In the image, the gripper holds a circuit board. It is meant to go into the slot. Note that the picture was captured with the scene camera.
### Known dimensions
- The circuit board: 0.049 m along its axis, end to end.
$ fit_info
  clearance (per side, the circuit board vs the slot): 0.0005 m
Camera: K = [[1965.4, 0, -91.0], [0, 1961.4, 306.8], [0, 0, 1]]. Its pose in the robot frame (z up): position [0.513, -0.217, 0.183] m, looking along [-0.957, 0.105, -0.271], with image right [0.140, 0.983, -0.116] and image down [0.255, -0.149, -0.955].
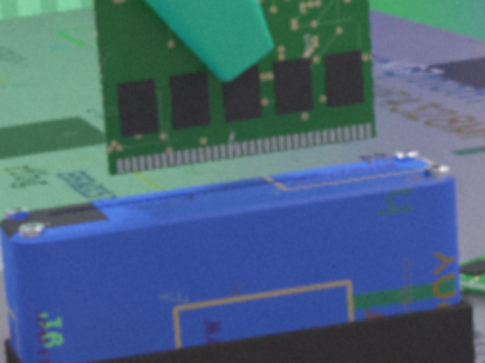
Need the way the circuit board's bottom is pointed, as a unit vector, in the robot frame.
[0.00, 0.00, -1.00]
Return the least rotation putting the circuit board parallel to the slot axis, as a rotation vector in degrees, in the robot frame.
[0, 0, 0]
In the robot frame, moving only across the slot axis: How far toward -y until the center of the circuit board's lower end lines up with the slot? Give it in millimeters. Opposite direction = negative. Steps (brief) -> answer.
Move to the right ≈ -15.6 mm, along [0.27, 0.96, 0.00]
Move away from the viewer ≈ -2.9 mm, along [-0.96, 0.27, 0.00]
y: -15.6 × 0.96 + -2.9 × 0.27 = -15.8 mm
=> 15.8
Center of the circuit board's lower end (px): (242, 156)
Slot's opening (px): (186, 194)
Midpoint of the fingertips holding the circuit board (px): (240, 61)
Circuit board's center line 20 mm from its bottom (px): (237, 81)
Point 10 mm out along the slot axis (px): (183, 157)
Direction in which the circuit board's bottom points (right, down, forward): [0.12, 0.96, 0.27]
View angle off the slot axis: 77°
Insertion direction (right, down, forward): [0.12, 0.96, 0.27]
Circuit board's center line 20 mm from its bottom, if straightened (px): (237, 81)
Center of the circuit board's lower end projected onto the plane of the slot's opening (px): (245, 186)
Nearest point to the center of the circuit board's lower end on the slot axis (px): (183, 163)
